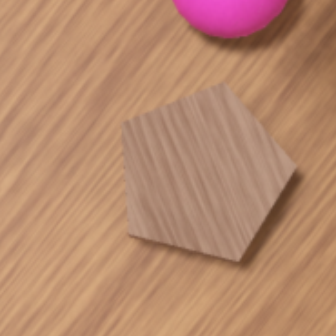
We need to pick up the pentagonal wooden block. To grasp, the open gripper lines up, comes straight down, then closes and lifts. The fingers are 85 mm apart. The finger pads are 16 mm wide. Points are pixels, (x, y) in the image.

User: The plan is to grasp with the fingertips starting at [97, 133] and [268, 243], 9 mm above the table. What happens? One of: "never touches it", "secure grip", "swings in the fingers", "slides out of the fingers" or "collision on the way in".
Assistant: secure grip
